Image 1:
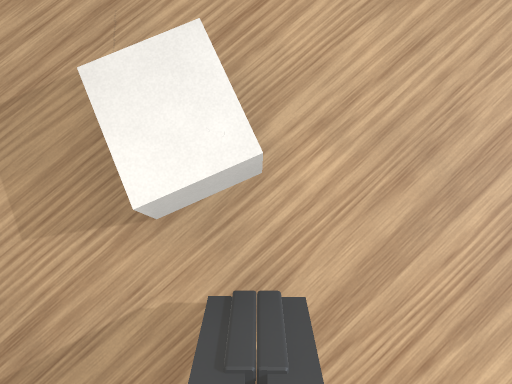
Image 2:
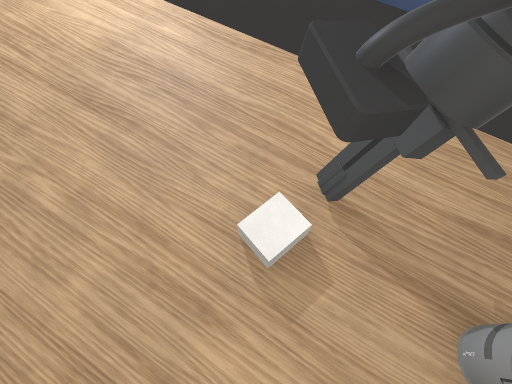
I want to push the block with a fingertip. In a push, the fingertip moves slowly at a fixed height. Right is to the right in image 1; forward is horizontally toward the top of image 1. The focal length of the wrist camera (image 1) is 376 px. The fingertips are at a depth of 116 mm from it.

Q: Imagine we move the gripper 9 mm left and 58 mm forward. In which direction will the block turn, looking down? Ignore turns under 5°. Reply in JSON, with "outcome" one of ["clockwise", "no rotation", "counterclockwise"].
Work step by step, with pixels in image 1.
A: The push goes from (256, 312) to (229, 132).
In image 1, it goes mostly up.
The center of mass is at (176, 124).
The push's line passes right of the center of mass.
Pushing up, right of the center of mass, turns it counterclockwise.
Answer: {"outcome": "counterclockwise"}
